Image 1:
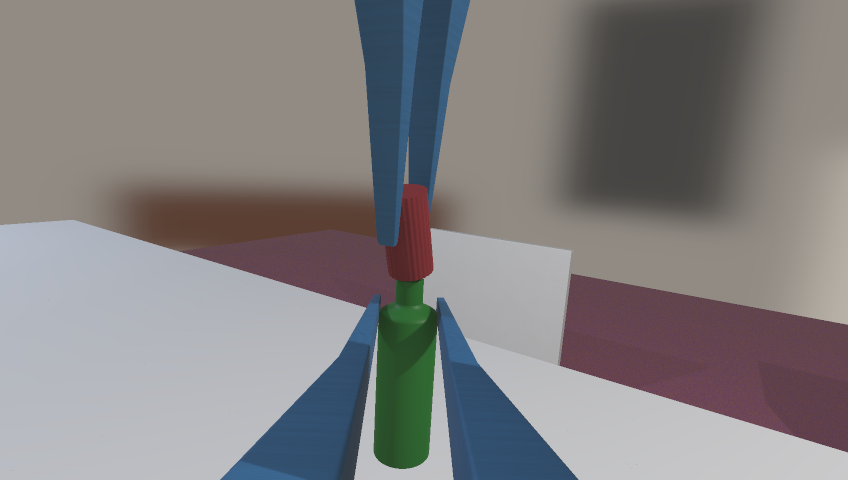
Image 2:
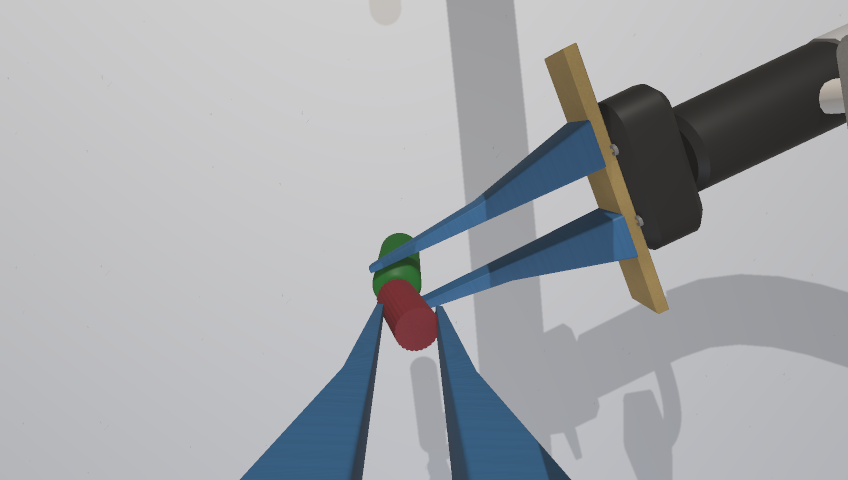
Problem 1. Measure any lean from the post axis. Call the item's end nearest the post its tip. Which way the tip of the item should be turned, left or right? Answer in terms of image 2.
It should be turned to the right.

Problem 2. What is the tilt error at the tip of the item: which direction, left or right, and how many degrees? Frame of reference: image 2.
Left, 16°

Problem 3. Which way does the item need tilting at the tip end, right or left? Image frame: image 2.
Right
